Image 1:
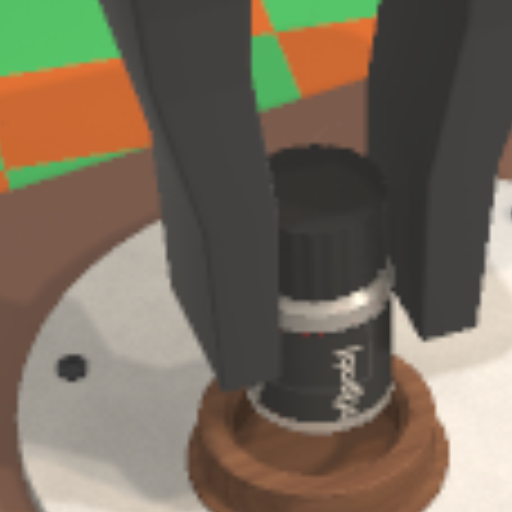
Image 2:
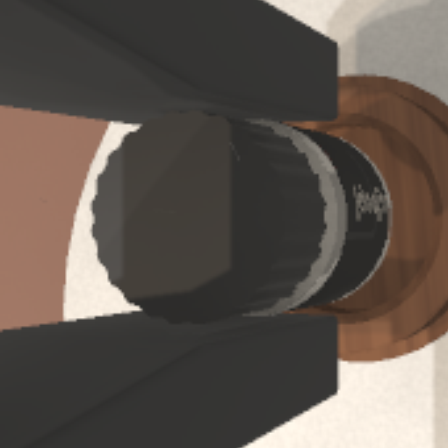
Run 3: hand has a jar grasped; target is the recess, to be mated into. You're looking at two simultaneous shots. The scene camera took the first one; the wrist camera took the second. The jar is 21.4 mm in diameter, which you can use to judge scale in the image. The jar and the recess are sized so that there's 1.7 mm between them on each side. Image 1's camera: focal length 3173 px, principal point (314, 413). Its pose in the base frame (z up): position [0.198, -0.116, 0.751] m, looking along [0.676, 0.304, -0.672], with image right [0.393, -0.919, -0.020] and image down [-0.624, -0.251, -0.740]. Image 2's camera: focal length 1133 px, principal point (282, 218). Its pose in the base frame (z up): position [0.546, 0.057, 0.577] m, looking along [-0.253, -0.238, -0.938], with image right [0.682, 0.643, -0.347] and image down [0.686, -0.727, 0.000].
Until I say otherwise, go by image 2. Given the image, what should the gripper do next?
Shift the jar 1.6 mm to the near side. Then slide it straight in.
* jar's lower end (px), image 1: (320, 393)
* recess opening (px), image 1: (316, 411)
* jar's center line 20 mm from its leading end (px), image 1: (316, 288)
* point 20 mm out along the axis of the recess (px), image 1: (314, 308)
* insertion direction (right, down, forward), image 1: [0.02, 0.74, 0.67]
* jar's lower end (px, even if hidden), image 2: (314, 218)
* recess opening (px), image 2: (338, 218)
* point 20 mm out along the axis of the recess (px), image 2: (284, 218)
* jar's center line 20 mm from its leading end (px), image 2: (255, 218)
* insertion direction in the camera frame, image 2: [0.35, 0.00, 0.94]
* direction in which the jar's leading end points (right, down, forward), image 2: [0.35, 0.00, 0.94]
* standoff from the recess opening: 5.0 mm
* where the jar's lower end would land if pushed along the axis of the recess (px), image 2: (326, 218)
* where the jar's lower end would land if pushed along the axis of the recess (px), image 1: (320, 418)
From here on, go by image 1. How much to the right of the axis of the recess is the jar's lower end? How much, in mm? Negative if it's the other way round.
0.6
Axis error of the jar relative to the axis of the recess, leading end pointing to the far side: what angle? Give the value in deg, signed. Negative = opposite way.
0
